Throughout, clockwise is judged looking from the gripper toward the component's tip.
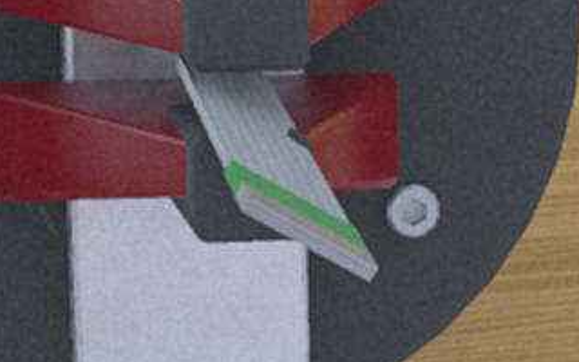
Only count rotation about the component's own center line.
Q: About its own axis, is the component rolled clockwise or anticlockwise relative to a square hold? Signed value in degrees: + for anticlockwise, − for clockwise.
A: +31.3
